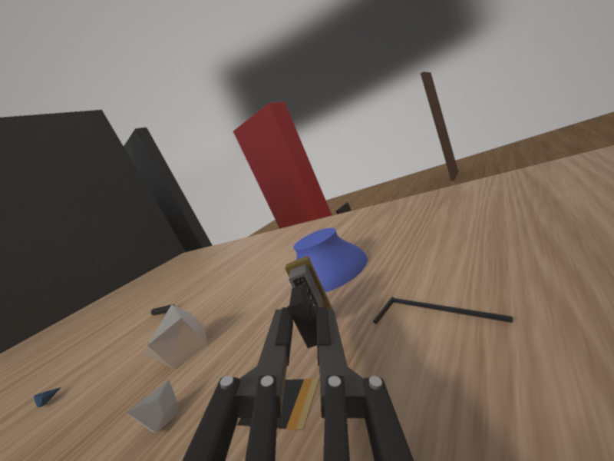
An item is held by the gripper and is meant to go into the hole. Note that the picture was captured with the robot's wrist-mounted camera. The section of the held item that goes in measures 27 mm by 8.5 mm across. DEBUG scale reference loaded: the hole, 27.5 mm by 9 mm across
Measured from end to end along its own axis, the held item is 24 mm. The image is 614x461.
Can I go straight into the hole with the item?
Yes. It's lined up and straight, so push it straight in.
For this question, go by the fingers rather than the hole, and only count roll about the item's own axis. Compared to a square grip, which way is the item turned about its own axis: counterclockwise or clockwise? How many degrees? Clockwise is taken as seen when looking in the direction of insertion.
Counterclockwise, 23 degrees
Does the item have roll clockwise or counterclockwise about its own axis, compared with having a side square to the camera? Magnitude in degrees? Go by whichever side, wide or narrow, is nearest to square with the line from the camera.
Counterclockwise, 26 degrees
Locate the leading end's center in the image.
(305, 303)
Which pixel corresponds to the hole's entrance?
(306, 294)
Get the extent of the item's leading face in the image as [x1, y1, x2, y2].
[291, 283, 319, 322]
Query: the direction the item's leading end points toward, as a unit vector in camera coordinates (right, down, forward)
[0.02, -0.26, 0.97]
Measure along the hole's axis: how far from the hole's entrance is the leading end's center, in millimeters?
12 mm
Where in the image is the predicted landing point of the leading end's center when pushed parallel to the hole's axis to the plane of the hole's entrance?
(306, 294)
